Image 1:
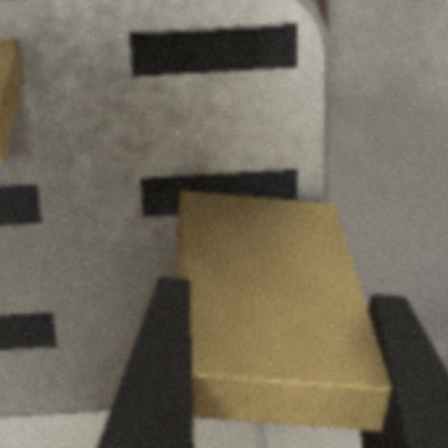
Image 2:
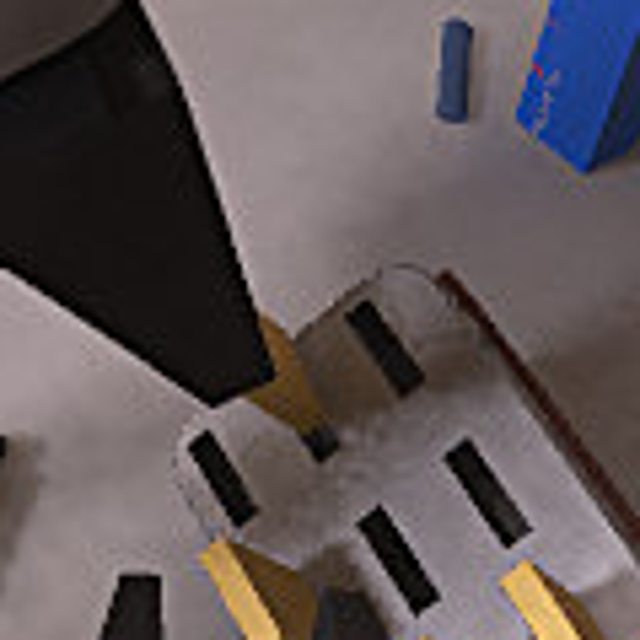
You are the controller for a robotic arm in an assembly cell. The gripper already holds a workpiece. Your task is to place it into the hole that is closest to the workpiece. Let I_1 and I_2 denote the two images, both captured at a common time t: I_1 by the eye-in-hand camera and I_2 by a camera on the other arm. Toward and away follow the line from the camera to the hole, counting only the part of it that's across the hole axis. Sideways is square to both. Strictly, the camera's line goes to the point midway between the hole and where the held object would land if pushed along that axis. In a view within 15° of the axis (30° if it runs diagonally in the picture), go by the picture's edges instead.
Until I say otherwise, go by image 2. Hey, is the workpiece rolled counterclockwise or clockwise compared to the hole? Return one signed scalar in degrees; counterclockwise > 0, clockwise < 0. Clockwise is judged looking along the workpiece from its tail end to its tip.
-9

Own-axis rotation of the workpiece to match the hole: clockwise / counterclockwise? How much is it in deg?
9° counterclockwise

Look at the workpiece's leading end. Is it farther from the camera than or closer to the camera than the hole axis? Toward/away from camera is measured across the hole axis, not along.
Farther

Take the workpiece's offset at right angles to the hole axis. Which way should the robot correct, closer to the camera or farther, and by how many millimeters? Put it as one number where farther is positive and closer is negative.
-4.2 mm

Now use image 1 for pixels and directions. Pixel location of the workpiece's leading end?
[255, 215]

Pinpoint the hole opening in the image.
[219, 193]

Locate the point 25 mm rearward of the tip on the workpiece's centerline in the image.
[268, 290]

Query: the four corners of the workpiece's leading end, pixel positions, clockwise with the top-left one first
[180, 190], [334, 203], [327, 239], [176, 227]

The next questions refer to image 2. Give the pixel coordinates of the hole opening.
[302, 413]

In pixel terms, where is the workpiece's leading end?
[295, 383]

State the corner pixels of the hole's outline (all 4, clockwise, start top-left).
[263, 382], [287, 362], [343, 446], [318, 465]

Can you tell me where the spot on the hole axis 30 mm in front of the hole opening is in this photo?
[237, 368]

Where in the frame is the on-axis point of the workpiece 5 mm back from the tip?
[284, 375]

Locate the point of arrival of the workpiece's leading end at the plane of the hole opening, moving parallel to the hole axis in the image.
[300, 387]

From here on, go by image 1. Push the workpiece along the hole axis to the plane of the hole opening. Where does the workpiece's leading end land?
[254, 208]

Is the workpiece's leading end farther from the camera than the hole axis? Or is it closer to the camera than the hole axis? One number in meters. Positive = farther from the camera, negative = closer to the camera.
+0.0034

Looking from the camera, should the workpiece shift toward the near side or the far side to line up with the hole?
Near side
